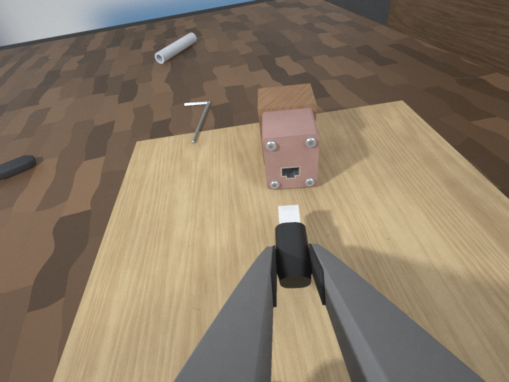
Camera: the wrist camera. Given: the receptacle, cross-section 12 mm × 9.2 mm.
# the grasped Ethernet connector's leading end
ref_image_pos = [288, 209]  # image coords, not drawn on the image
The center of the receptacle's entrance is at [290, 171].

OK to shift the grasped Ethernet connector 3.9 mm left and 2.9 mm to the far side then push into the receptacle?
Not yet. That move goes the wrong way. Shift the grasped Ethernet connector 3.9 mm right and 2.9 mm to the far side. Then guide it straight in.
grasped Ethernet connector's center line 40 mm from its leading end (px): [294, 268]
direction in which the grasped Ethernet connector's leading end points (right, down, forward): [0.01, -0.70, 0.72]
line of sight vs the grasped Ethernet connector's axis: 47.8°
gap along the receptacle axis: 37.3 mm
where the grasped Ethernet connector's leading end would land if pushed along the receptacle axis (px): [284, 169]
